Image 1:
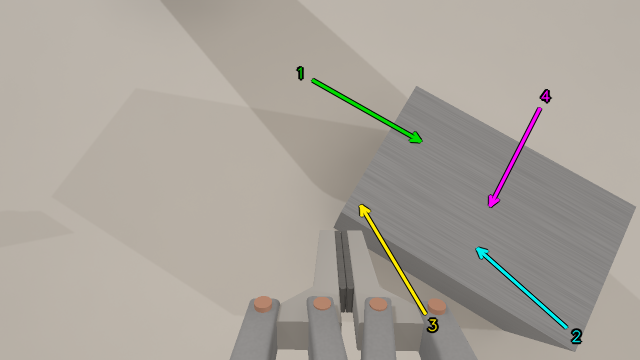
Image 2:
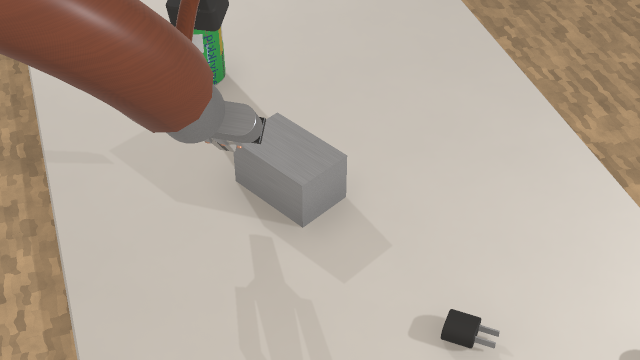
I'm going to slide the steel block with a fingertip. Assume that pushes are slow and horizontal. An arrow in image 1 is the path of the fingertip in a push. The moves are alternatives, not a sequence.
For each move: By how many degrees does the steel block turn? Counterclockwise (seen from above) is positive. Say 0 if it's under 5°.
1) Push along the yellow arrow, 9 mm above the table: -18
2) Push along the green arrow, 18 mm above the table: -12
